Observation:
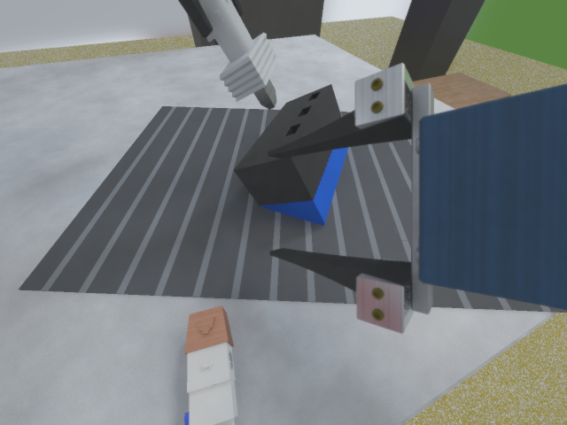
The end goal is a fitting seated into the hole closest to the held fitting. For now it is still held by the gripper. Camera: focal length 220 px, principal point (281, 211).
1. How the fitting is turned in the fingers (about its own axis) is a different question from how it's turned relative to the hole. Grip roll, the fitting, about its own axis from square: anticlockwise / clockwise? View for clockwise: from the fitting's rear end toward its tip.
Anticlockwise
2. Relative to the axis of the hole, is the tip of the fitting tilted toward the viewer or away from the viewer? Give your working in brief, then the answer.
If it were straight, the fitting would be seen about 78° from end-on
It's seen about 71° from end-on
Its rear end leans 78 - 71 = 7° toward the viewer, so its tip points away from the viewer
Final answer: Away
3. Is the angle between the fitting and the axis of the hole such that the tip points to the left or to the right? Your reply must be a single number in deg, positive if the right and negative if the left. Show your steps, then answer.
Tip at (273, 105)
50 mm back along its center line: (234, 39)
If it were straight, that would be at (239, 35)
The difference has a component of 5.9 px to the left
At about 1.52 px/mm, that's 5.9 / 1.52 = 3.9 mm
Its rear end leans asin(3.9 / 50) = 4° that way, so its tip points to the right
Final answer: 4
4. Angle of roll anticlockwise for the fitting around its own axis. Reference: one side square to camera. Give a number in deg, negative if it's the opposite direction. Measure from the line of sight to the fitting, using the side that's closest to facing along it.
-26
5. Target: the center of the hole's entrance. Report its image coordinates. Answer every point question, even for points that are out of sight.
(292, 129)
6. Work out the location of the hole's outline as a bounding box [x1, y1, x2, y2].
[284, 123, 301, 136]
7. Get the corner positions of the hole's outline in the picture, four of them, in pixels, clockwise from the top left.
(290, 126), (301, 123), (294, 133), (284, 136)
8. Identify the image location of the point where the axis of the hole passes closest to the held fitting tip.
(279, 101)
